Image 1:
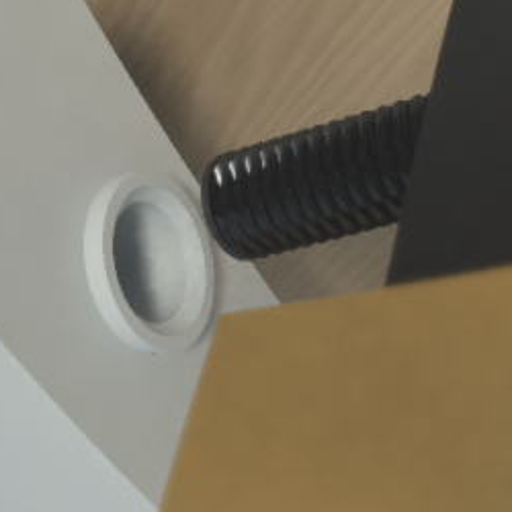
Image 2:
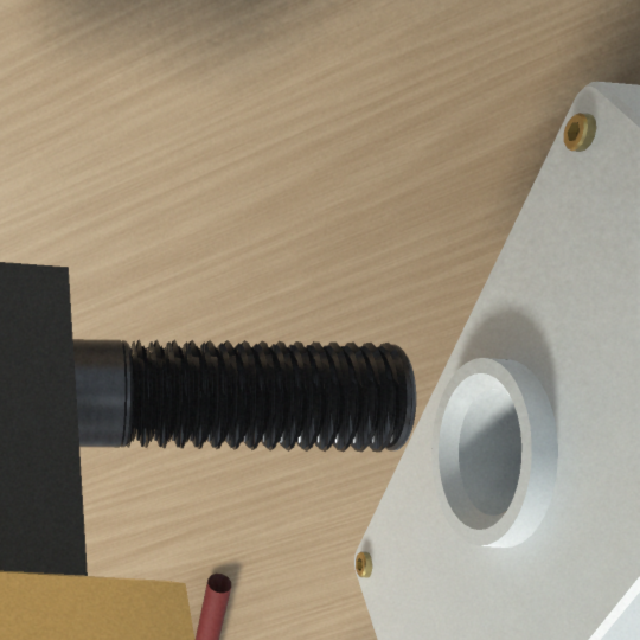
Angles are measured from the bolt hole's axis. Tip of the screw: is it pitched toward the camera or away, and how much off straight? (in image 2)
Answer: Toward, 3°
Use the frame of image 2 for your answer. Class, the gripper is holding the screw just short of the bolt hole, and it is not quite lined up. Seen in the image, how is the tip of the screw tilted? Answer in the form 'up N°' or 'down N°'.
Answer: up 3°
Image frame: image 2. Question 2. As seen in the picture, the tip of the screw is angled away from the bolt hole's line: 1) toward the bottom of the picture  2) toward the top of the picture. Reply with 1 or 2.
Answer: 2
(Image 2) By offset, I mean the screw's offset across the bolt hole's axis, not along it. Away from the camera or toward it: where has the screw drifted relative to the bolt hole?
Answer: Away from it
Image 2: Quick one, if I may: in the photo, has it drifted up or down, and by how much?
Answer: Up, 6.7 mm
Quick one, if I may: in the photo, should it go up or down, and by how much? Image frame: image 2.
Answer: Down, 6.7 mm
